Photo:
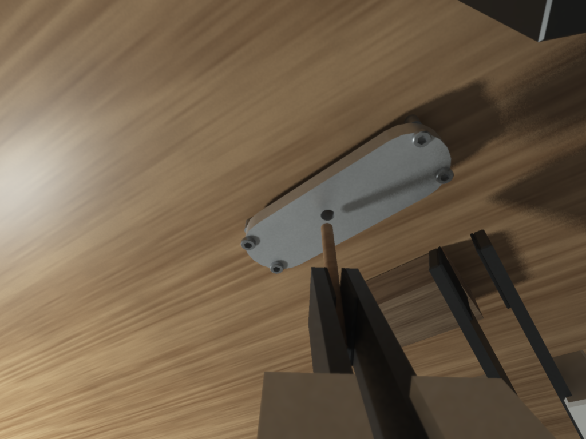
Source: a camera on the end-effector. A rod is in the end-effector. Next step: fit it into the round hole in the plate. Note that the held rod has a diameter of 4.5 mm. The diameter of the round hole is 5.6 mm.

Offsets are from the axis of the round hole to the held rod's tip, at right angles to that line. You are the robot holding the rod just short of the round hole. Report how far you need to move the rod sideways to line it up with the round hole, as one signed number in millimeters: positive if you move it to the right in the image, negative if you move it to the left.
+0.9 mm
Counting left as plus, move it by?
-0.9 mm
